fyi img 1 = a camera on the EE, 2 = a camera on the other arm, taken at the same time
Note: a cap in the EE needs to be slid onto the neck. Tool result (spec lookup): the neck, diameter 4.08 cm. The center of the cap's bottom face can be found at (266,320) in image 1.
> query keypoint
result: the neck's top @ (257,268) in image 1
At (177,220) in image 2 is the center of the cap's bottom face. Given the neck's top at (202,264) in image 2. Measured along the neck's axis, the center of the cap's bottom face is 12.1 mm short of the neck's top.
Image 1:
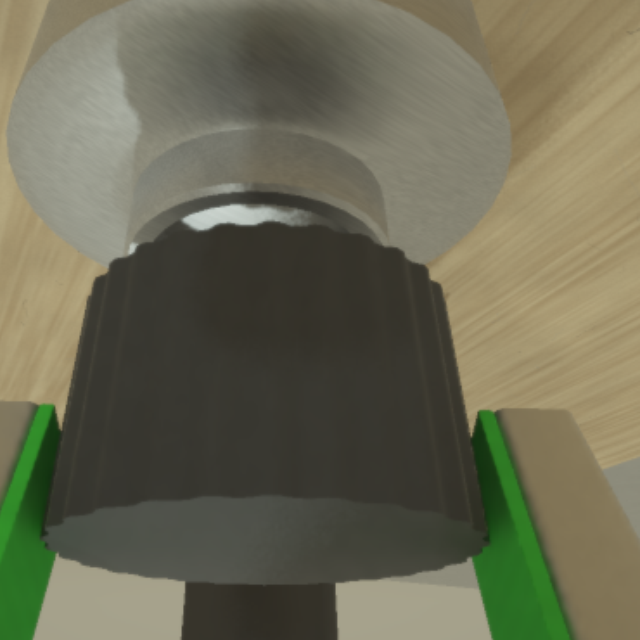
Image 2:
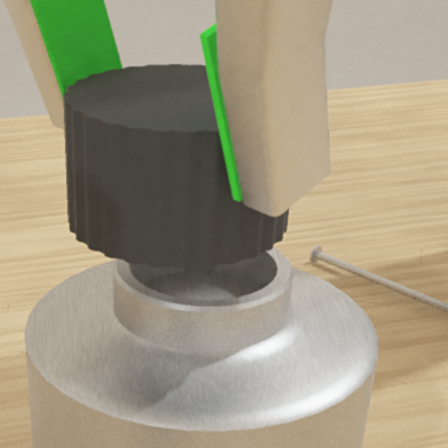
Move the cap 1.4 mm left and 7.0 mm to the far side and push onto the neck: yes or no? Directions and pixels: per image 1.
Yes. It's already straight, so go ahead.
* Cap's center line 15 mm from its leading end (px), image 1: (265,437)
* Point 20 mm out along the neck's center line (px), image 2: (207,179)
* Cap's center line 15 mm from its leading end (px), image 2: (179,152)
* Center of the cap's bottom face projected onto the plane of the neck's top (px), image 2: (175,271)
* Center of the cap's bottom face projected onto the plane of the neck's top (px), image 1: (267,243)
